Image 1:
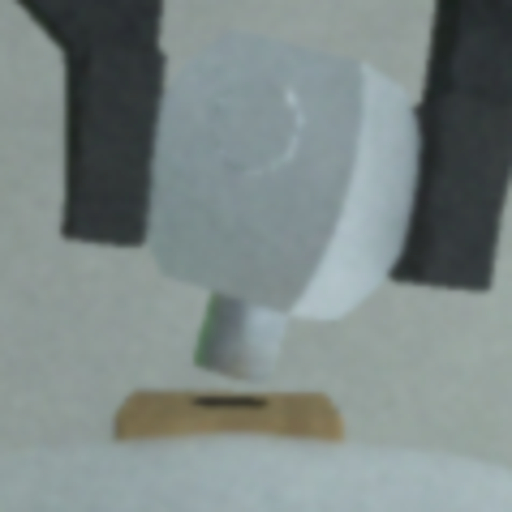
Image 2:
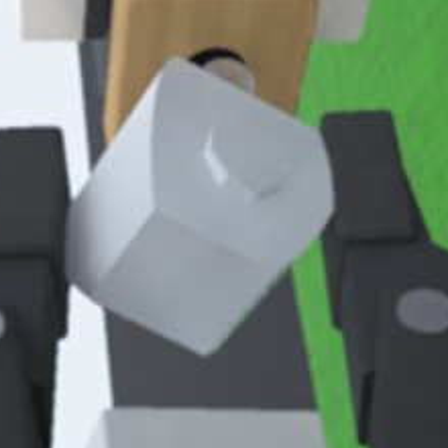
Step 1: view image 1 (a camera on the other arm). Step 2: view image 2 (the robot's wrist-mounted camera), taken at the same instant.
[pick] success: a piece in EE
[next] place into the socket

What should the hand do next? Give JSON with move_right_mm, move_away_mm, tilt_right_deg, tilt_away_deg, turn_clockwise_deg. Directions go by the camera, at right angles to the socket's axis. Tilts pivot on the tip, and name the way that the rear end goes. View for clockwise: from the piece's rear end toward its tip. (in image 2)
{"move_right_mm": -0.5, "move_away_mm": 1.7, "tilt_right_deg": 14, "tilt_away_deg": 7, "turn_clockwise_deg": -23}
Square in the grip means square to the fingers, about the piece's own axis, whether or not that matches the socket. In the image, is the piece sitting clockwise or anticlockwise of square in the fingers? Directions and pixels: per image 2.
clockwise
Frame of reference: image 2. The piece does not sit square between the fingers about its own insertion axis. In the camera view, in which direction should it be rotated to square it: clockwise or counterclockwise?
Counterclockwise
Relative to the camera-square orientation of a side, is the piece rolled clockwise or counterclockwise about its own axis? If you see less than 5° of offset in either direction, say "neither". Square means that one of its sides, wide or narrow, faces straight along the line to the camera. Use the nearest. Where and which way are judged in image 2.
clockwise
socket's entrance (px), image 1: [229, 402]
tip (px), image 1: [230, 372]
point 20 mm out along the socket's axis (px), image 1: [231, 180]
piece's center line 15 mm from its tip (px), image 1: [276, 210]
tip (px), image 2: [216, 94]
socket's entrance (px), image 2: [210, 90]
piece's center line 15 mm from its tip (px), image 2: [198, 187]
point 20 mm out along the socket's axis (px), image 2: [242, 223]
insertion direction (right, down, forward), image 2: [-0.09, -0.71, 0.70]
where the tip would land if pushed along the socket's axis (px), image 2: [212, 76]
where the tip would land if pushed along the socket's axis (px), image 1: [230, 403]
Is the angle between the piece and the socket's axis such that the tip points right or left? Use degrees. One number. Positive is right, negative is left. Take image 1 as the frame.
-15
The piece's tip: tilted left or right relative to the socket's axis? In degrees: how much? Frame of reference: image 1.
15° left
